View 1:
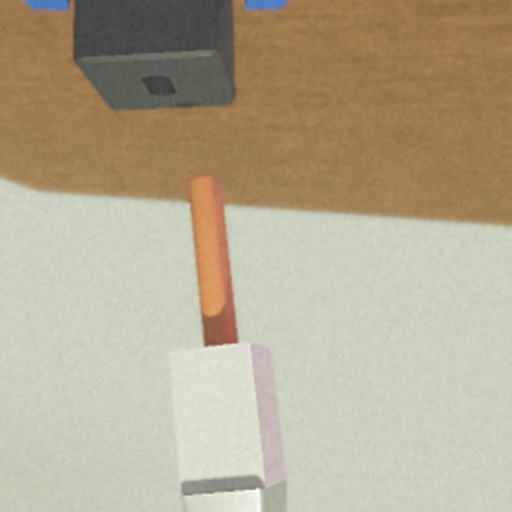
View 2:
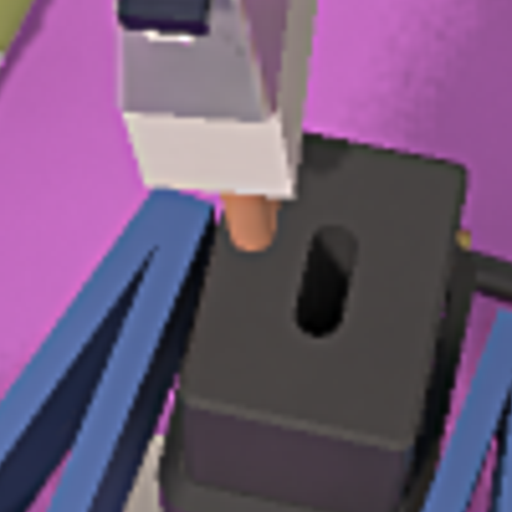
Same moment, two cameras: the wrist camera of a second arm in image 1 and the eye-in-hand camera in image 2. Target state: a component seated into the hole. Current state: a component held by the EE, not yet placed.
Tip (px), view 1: x=205, y=183
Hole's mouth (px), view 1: x=159, y=86
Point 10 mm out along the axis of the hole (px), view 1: x=160, y=200
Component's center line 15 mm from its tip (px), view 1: x=223, y=363
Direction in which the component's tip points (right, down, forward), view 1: [-0.10, -0.96, 0.25]
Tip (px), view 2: x=257, y=196
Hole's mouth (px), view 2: x=326, y=280
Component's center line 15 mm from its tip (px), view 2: x=231, y=72
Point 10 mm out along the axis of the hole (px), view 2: x=332, y=213
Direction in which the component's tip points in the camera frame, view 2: [0.11, 0.32, 0.94]
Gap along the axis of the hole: 8.5 mm
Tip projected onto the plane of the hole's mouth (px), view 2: x=256, y=253
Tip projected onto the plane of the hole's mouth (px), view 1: x=203, y=85

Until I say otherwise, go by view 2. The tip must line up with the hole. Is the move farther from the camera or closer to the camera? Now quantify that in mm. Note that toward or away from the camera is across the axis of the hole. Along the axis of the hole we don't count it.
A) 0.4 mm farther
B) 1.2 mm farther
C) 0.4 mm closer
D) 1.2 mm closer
D

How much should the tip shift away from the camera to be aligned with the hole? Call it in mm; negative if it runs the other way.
-1.2

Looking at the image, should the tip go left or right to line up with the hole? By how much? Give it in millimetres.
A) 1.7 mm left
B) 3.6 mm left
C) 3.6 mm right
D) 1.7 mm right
C

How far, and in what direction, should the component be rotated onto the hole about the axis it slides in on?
6 degrees clockwise

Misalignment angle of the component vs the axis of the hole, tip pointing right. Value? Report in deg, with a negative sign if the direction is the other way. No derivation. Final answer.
5

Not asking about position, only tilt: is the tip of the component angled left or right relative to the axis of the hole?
Right

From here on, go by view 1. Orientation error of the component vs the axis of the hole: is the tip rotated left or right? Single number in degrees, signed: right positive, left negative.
-5

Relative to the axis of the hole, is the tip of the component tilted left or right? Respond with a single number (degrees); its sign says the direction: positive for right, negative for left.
-5
